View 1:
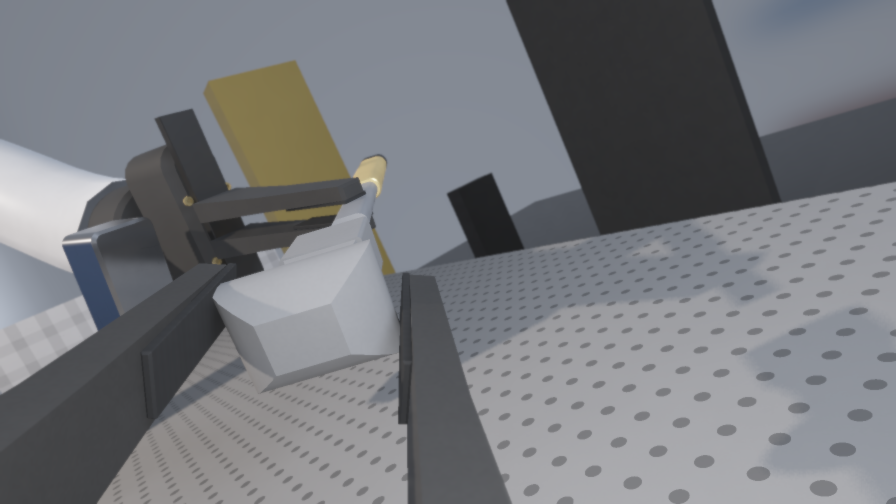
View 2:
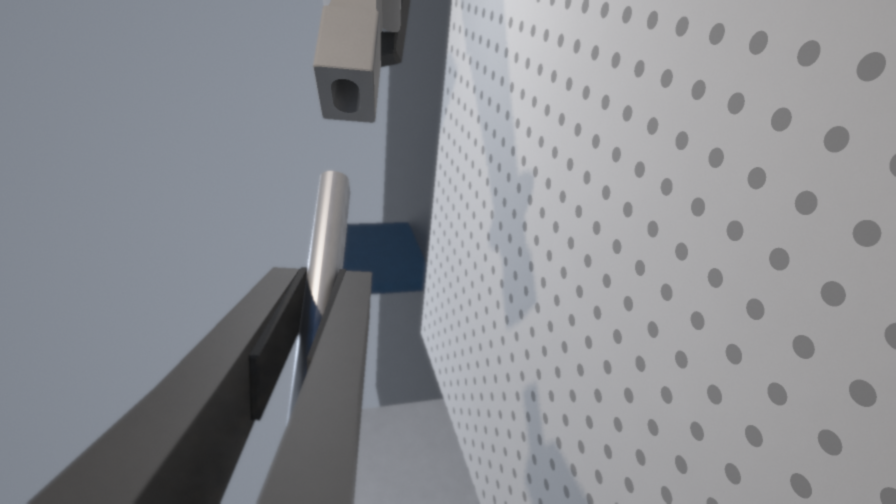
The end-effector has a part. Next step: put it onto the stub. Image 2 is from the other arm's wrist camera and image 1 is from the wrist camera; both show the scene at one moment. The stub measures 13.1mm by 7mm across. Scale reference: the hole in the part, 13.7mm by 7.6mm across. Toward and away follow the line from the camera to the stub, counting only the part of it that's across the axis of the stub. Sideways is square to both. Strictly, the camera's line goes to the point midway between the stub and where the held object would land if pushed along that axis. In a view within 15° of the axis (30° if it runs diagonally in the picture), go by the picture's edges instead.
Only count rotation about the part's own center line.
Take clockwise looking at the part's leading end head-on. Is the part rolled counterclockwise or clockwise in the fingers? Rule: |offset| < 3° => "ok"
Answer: Clockwise
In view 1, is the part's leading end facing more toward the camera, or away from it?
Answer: Away
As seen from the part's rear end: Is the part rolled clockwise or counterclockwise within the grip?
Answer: Counterclockwise
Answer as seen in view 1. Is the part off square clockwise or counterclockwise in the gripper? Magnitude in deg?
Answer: Counterclockwise, 21.2°
